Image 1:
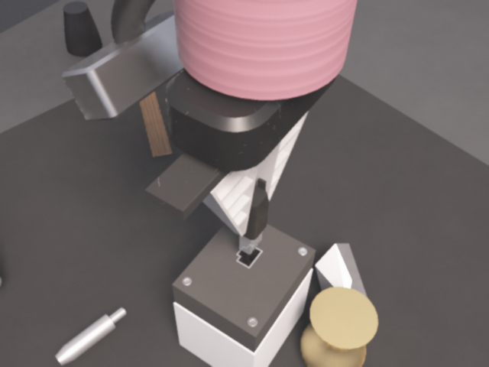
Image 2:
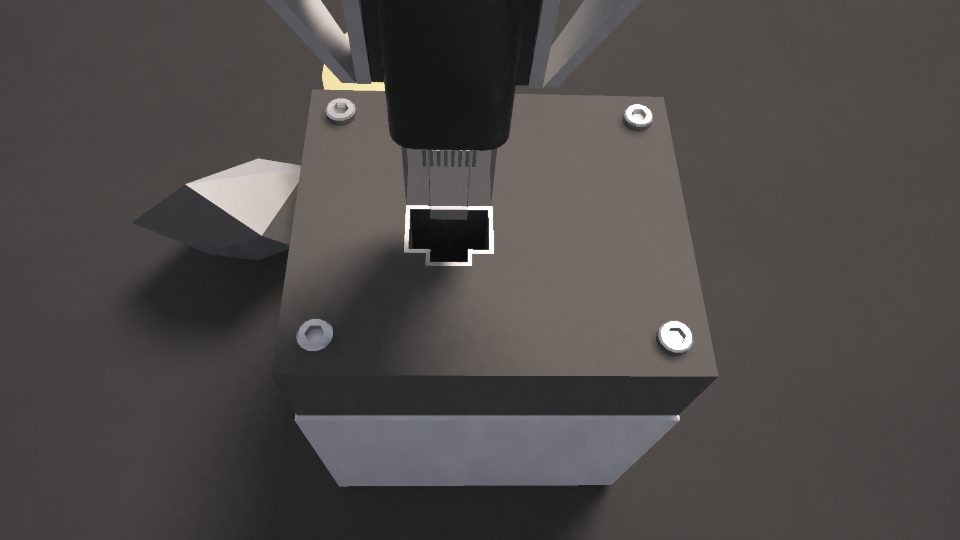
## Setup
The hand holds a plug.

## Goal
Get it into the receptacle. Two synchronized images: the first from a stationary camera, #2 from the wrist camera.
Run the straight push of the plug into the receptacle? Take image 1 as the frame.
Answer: Yes. It's lined up and straight, so guide it straight in.
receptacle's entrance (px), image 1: (249, 255)
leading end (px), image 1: (250, 244)
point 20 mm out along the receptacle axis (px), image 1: (250, 234)
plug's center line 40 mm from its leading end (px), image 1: (253, 196)
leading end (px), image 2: (448, 187)
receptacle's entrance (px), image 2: (449, 229)
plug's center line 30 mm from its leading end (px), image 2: (451, 12)
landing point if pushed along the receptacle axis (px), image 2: (448, 228)
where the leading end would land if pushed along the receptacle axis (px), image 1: (249, 255)
